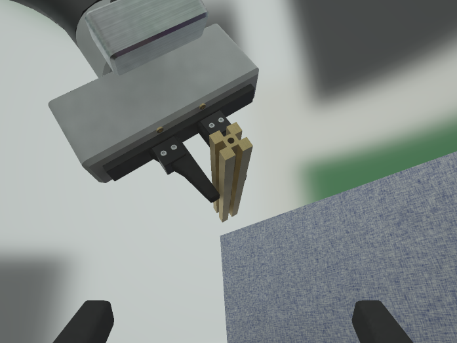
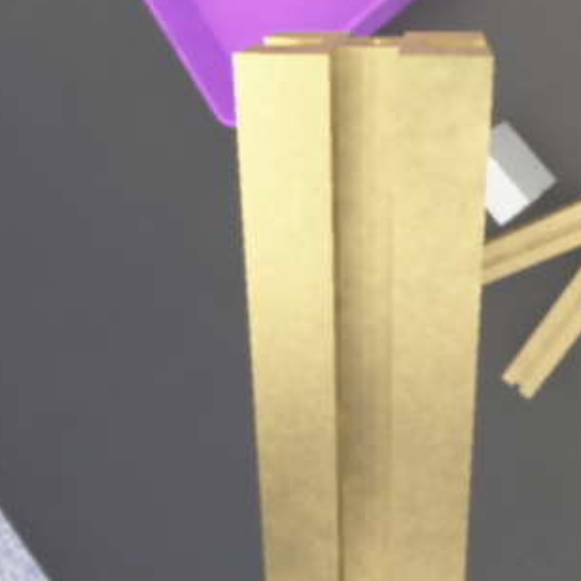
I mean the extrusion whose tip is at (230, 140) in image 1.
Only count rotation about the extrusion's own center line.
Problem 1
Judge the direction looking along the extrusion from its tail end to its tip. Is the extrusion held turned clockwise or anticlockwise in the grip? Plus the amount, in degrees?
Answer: anticlockwise, 4°
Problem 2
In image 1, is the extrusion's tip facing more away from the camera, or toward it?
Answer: toward
